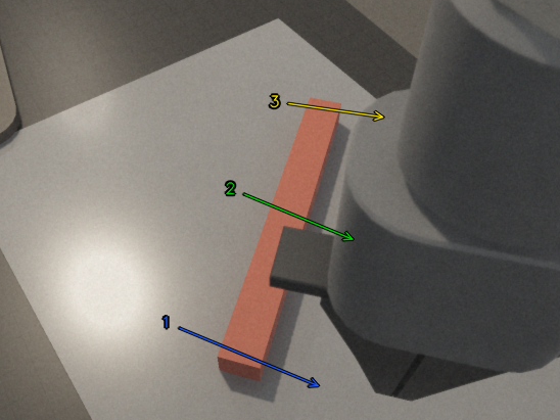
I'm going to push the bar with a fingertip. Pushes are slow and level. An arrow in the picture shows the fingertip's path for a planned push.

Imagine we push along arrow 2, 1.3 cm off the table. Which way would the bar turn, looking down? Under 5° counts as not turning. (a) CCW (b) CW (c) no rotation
b
